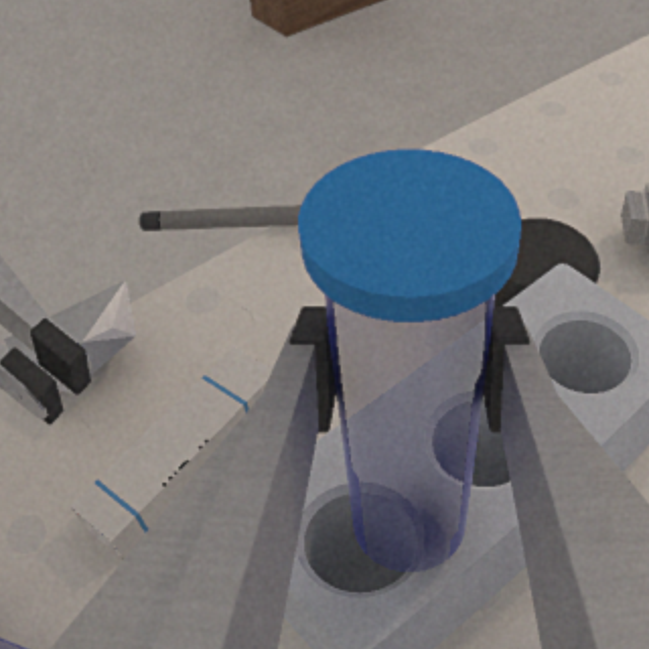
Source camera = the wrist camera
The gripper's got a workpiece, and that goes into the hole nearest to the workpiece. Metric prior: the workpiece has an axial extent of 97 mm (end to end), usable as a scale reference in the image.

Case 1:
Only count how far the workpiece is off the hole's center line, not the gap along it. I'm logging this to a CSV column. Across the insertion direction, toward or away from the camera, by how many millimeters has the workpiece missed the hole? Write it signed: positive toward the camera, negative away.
-1.4
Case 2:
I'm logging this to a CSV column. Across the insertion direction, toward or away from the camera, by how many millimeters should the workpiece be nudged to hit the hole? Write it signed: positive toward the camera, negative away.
1.4
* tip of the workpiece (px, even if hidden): (409, 523)
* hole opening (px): (359, 537)
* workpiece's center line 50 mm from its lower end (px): (409, 405)
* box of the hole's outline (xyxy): [303, 489, 416, 589]
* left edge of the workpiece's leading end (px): (359, 526)
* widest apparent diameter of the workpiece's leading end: 101 px
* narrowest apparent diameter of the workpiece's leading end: 88 px
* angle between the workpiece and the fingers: 63 degrees
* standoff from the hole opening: 0.38 cm
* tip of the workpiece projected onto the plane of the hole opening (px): (409, 530)
